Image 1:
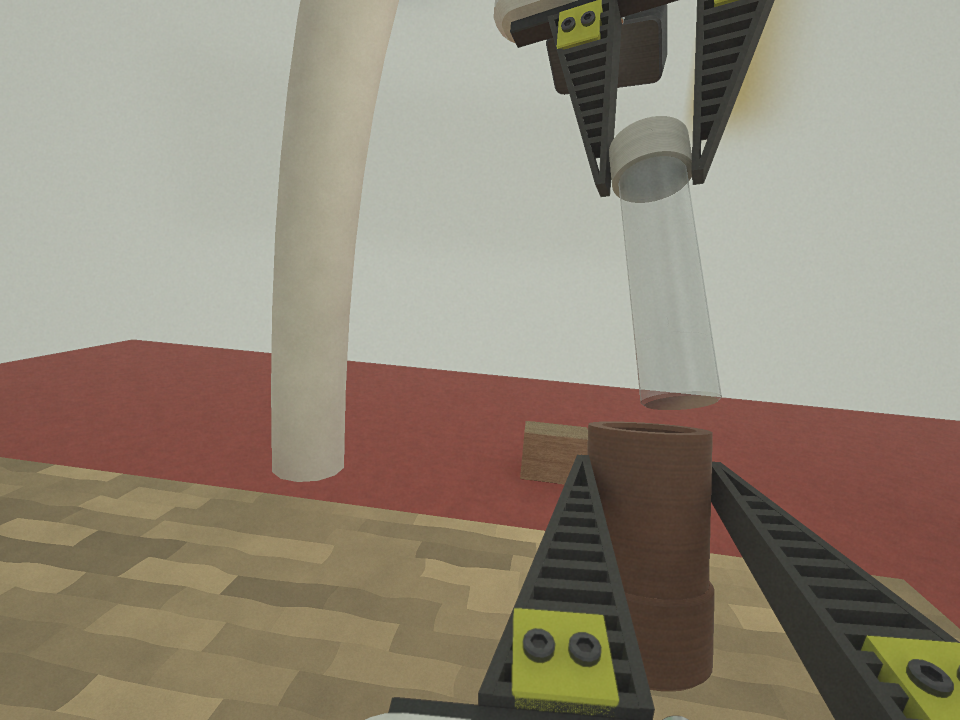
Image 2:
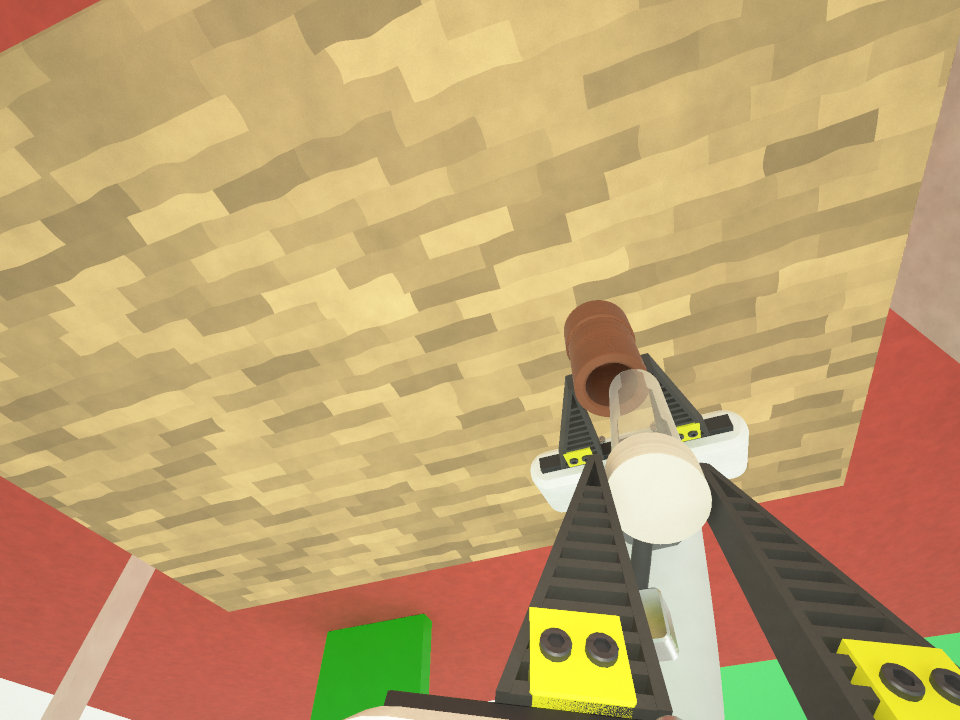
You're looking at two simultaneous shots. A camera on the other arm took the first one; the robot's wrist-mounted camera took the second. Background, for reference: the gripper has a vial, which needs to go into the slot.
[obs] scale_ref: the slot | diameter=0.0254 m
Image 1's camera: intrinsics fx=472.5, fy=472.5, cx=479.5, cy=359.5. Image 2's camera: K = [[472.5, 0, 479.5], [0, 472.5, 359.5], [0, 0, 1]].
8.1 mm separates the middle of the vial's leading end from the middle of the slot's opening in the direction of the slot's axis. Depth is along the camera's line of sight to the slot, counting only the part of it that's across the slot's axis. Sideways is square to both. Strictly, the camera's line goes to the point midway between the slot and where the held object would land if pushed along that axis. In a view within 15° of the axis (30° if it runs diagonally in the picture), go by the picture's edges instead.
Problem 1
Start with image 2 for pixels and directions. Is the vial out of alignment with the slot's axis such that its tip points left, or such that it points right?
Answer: Right
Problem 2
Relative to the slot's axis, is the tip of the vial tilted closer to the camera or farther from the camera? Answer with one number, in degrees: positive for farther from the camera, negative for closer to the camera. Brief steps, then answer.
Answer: If it were straight, the vial would be seen about 34° from end-on
It's seen about 18° from end-on
Its rear end leans 34 - 18 = 16° closer to the camera, so its tip points farther from the camera
Answer: +16
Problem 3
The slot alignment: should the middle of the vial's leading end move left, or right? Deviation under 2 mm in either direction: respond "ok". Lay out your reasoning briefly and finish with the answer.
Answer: Tip at (634, 392), slot at (611, 386)
Gap along the axis ≈ 8.1 mm
Pushed straight in, it lands at (631, 383)
Its miss has a component of 19.7 px right
Scale that way ≈ 2.1 px/mm
Offset = 19.7 / 2.1 = 9.4 mm
Answer: Left
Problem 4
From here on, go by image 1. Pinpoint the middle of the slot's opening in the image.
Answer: (647, 427)
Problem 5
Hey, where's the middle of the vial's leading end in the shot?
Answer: (680, 403)
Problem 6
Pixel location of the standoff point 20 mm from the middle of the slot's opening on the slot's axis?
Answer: (649, 364)
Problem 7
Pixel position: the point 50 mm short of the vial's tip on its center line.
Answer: (662, 260)
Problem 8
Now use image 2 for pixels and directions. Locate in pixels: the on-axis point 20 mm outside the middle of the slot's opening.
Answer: (618, 409)
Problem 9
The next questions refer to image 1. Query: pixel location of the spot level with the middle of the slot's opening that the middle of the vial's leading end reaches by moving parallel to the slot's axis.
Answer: (679, 429)
